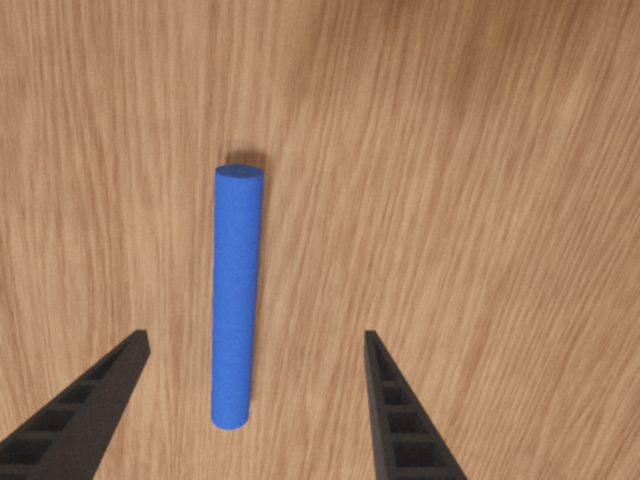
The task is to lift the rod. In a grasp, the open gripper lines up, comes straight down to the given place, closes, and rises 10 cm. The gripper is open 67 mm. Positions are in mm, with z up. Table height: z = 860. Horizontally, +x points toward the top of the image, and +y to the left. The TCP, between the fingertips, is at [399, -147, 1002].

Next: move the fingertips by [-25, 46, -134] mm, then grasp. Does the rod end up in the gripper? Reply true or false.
true

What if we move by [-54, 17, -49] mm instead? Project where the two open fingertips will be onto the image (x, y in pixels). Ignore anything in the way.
[166, 373] and [313, 373]

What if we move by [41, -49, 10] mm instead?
[302, 232] and [567, 232]
